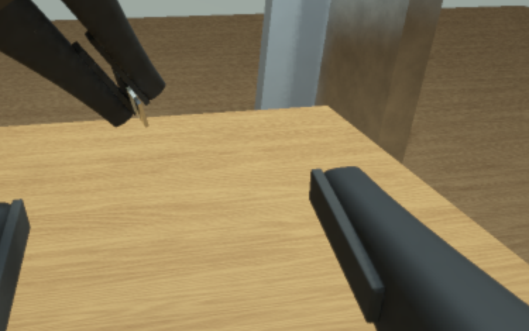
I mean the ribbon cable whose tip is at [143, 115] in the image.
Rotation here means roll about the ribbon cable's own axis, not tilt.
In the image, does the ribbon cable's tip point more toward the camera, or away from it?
Toward
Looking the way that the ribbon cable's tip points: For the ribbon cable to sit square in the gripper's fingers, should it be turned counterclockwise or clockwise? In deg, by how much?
19° clockwise
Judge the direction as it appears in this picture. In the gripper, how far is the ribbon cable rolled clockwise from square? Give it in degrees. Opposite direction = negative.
19
